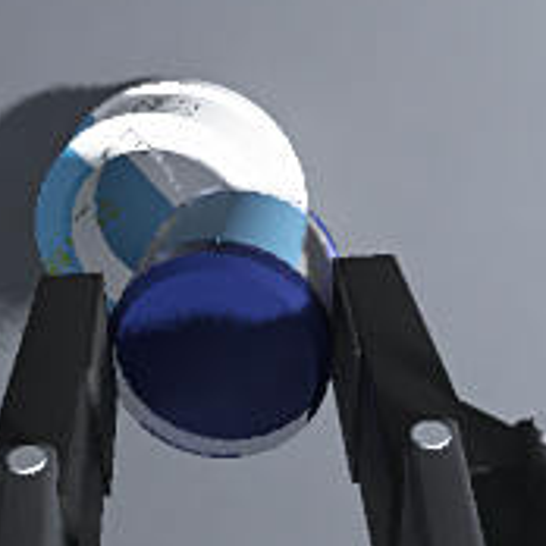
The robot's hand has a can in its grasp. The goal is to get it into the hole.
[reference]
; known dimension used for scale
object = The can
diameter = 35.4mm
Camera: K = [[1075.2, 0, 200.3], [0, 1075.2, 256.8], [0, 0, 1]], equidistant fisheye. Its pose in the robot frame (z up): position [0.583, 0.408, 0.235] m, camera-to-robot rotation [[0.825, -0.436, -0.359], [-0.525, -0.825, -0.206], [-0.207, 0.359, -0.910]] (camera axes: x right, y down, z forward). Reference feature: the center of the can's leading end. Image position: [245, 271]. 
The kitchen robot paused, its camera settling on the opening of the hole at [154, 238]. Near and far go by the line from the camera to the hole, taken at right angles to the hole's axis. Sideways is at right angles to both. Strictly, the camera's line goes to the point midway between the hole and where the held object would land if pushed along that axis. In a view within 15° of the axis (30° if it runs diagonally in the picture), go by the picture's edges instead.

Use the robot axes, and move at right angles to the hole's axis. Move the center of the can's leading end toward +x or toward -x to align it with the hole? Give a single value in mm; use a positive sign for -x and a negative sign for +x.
19.5
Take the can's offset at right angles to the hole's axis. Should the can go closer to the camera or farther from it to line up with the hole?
Farther
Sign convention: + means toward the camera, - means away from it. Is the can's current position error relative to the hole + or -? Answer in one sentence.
The error is +.
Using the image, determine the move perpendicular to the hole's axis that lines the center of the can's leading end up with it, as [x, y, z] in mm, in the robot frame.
[-19.5, 10.2, 0.0]
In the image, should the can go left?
Yes
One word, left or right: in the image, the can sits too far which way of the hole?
right
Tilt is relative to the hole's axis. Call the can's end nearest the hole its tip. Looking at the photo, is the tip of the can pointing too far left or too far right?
It's pointing too far left.
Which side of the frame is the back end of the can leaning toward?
Right
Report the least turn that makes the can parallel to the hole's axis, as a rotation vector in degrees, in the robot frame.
[-1, -2, 0]
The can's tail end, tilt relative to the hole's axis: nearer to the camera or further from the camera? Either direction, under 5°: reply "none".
none
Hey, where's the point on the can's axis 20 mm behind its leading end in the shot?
[231, 315]
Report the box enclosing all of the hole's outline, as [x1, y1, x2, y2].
[69, 150, 243, 320]
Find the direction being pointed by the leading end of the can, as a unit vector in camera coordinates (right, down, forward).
[0.16, -0.36, 0.92]
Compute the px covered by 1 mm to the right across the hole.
4.9
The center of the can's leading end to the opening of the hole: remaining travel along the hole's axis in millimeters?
18.3 mm
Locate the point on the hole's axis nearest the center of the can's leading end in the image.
[131, 271]
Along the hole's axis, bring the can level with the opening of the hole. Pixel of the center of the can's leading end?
[261, 237]
